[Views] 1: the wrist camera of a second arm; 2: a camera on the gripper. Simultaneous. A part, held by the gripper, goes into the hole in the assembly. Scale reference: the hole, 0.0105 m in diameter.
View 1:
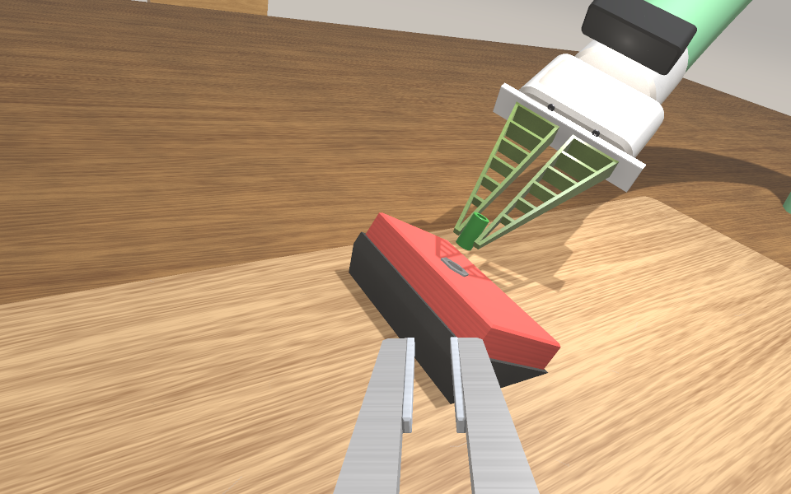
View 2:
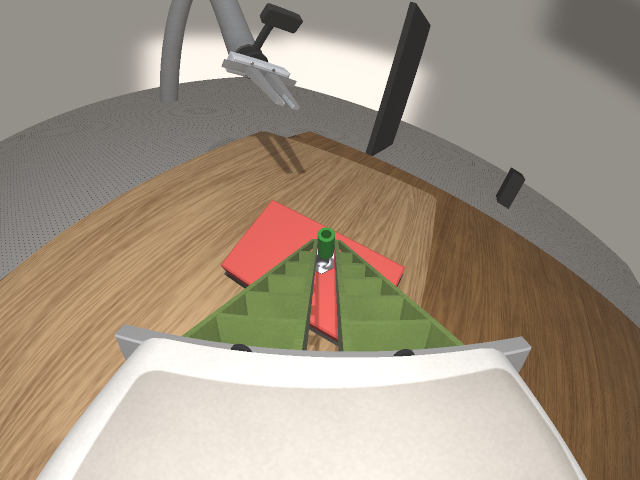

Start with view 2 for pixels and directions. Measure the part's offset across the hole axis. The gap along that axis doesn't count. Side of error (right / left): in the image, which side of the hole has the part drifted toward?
Right
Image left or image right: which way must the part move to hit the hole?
Image left
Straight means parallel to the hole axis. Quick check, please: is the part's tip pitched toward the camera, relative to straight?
Yes
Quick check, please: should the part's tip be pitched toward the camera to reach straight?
No
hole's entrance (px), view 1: x=455, y=266
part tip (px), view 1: x=463, y=245
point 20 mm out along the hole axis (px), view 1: x=474, y=238
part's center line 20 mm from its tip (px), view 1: x=481, y=217
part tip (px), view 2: x=325, y=252
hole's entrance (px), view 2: x=321, y=260
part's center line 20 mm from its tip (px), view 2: x=326, y=234
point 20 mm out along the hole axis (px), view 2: x=321, y=247
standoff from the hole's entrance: 12.6 mm
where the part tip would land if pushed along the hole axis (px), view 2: x=325, y=259
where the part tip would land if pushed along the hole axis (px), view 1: x=451, y=263
